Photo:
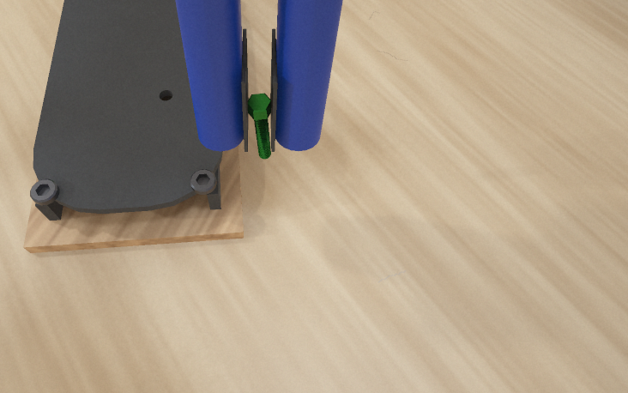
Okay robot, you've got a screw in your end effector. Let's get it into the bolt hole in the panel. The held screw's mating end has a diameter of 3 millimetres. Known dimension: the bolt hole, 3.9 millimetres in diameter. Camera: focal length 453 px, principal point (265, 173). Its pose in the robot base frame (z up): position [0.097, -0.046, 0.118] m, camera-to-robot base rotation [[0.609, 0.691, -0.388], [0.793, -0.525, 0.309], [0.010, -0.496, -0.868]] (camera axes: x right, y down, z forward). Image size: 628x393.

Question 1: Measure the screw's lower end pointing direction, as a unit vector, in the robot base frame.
[0.04, 0.05, -1.00]
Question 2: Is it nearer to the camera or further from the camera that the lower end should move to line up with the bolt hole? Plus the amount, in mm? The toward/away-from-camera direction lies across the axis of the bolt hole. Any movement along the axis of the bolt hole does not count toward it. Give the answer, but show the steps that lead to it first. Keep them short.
Lower end at (264, 154), bolt hole at (166, 95)
Gap along the axis ≈ 11.0 mm
Pushed straight in, it lands at (264, 176)
Its miss has a component of 94.8 px nearer to the camera
Scale that way ≈ 3.02 px/mm
Offset = 94.8 / 3.02 = 31.4 mm
Final answer: 31.4 mm further
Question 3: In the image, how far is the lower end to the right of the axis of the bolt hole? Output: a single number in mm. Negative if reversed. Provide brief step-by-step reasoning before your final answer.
Lower end at (264, 154), bolt hole at (166, 95)
Gap along the axis ≈ 11.0 mm
Pushed straight in, it lands at (264, 176)
Its miss has a component of 84.3 px to the right
Scale that way ≈ 3.69 px/mm
Offset = 84.3 / 3.69 = 22.8 mm
Final answer: +22.8
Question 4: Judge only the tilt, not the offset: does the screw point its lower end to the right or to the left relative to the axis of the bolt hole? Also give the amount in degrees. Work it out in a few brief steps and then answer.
Lower end at (264, 154)
10 mm back along its center line: (262, 129)
If it were straight, that would be at (265, 129)
The difference has a component of 3.1 px to the left
At about 4.56 px/mm, that's 3.1 / 4.56 = 0.7 mm
Its top leans asin(0.7 / 10) = 4° that way, so its lower end points to the right
Final answer: 4 degrees right
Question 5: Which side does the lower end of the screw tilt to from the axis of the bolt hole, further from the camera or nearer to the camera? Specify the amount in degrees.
1 degree nearer
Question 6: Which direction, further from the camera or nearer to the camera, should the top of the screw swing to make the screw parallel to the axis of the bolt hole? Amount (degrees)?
1 degree nearer
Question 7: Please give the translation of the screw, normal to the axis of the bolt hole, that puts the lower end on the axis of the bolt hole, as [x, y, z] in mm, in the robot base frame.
[-38.3, -6.2, 0.0]
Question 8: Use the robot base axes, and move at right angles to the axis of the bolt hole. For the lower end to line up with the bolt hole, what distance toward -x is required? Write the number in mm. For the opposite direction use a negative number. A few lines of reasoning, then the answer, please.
Move to the right ≈ -22.8 mm, along [0.45, 0.89, 0.00]
Move further from the camera ≈ 31.4 mm, along [-0.89, 0.45, 0.00]
x: -22.8 × 0.45 + 31.4 × -0.89 = -38.2 mm
Final answer: +38.2
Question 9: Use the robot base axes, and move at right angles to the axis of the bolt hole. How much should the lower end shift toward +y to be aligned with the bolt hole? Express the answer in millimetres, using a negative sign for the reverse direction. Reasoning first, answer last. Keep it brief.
Move to the right ≈ -22.8 mm, along [0.45, 0.89, 0.00]
Move further from the camera ≈ 31.4 mm, along [-0.89, 0.45, 0.00]
y: -22.8 × 0.89 + 31.4 × 0.45 = -6.2 mm
Final answer: -6.2
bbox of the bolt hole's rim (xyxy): [159, 90, 172, 100]
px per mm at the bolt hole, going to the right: 3.5
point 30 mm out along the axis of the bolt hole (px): (142, 10)
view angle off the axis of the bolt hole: 41 degrees
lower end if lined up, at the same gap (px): (158, 68)
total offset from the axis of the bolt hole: 38.8 mm
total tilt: 4 degrees
